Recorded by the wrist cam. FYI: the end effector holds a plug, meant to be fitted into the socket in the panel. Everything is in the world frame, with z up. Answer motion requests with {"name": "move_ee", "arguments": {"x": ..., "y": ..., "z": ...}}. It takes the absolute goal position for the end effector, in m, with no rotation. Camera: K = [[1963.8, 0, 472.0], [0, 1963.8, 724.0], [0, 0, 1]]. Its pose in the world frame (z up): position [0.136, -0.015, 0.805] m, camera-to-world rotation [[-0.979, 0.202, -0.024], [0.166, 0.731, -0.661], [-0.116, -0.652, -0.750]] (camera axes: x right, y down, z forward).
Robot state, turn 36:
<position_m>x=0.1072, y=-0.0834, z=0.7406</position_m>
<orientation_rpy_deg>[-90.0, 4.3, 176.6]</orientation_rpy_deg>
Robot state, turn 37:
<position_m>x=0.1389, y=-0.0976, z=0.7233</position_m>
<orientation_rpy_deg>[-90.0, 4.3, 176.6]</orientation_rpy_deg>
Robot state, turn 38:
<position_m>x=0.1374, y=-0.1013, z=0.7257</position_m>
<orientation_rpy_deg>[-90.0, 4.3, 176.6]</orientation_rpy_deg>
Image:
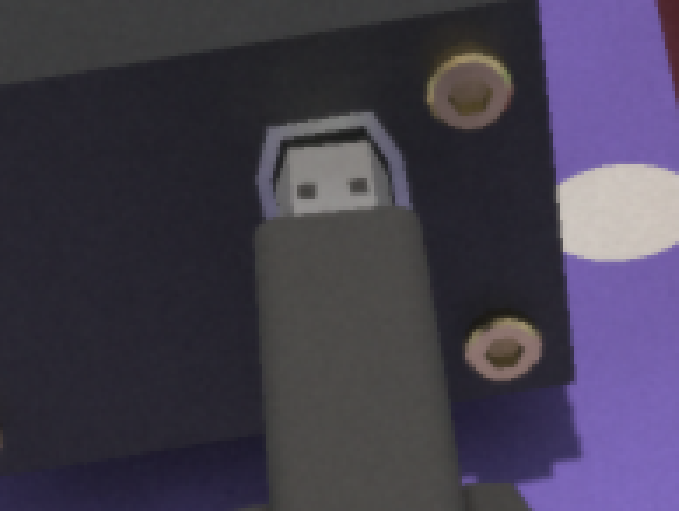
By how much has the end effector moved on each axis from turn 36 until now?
x=0.0302, y=-0.0179, z=-0.0149
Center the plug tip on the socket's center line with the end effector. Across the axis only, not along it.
{"name": "move_ee", "arguments": {"x": 0.1374, "y": -0.1013, "z": 0.7257}}
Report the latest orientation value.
[-90.0, 4.3, 176.6]
